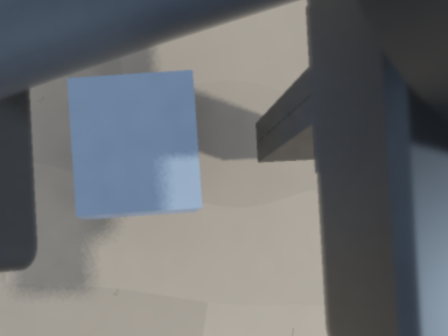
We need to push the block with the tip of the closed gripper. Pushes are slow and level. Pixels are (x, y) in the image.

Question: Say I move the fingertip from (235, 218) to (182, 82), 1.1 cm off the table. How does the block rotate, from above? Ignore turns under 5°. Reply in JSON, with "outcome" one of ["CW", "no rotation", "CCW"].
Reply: {"outcome": "CCW"}
